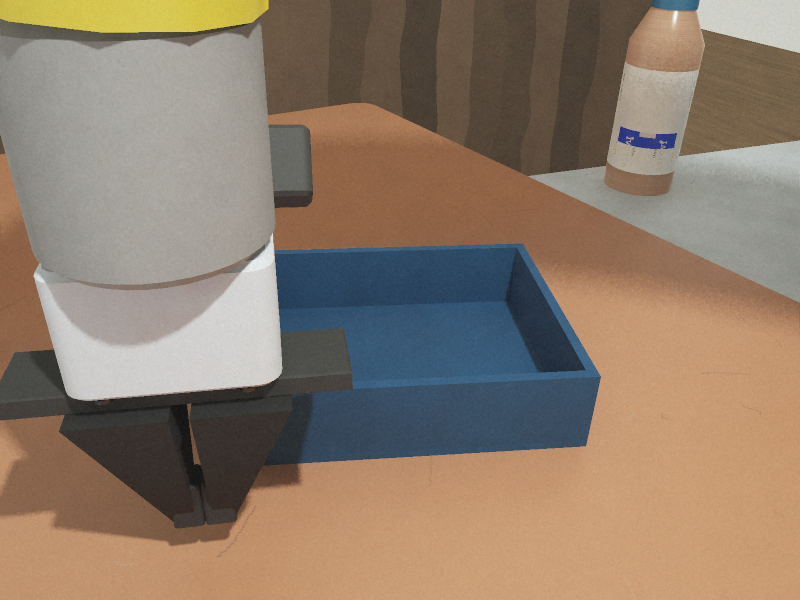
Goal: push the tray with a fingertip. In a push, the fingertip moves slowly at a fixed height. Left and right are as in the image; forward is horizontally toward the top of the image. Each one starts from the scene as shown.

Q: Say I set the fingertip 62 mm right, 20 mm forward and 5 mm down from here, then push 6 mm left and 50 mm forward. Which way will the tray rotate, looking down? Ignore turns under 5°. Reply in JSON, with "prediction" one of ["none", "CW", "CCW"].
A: {"prediction": "none"}

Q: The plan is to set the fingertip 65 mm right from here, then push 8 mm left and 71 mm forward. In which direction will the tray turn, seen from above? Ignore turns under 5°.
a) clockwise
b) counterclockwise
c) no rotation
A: c

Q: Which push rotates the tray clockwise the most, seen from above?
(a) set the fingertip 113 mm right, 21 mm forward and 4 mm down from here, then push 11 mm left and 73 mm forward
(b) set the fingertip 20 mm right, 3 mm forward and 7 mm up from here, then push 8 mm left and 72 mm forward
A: (b)

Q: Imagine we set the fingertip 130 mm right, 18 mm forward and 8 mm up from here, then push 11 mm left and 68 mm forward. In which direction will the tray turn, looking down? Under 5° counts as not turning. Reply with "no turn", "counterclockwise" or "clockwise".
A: counterclockwise

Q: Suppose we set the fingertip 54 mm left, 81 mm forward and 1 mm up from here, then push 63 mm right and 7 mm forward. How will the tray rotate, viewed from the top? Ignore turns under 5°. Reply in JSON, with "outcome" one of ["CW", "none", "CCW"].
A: {"outcome": "none"}
